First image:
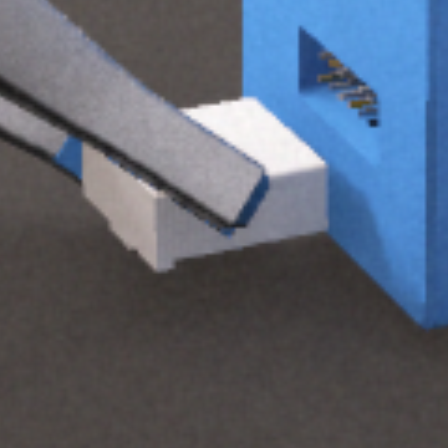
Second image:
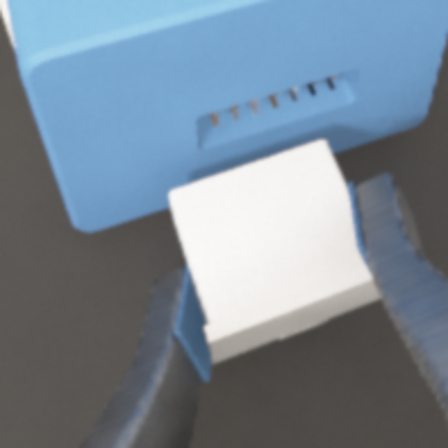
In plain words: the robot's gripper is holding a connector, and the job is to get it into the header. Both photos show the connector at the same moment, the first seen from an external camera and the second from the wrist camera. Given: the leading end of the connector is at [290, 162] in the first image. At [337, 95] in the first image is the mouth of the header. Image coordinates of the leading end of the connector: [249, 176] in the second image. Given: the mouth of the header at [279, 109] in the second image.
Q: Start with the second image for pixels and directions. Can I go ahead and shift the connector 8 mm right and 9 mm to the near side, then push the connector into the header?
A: Yes. It's already straight, so go ahead.
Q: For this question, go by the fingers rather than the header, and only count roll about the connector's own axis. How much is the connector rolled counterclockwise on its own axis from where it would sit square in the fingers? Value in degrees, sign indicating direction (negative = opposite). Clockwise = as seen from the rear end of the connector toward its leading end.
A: -22
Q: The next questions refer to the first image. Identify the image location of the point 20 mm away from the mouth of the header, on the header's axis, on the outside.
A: [176, 122]
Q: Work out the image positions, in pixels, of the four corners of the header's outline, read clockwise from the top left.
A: [298, 24], [378, 95], [378, 170], [298, 95]
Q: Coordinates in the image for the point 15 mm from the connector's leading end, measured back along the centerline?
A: [171, 185]
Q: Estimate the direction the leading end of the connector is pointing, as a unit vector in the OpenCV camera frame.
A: [0.89, -0.08, 0.44]
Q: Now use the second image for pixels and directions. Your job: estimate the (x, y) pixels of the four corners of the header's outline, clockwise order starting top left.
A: [195, 117], [360, 67], [355, 101], [198, 150]
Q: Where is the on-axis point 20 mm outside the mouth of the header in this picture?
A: [333, 234]
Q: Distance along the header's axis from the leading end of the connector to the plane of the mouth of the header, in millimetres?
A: 4 mm
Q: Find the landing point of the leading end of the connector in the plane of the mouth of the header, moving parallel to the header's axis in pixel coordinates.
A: [241, 156]
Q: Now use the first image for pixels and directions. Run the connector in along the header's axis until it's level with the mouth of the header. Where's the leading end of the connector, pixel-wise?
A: [318, 157]
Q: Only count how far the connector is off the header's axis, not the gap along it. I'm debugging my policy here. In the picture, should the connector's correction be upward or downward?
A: Upward
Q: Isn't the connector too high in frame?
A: No
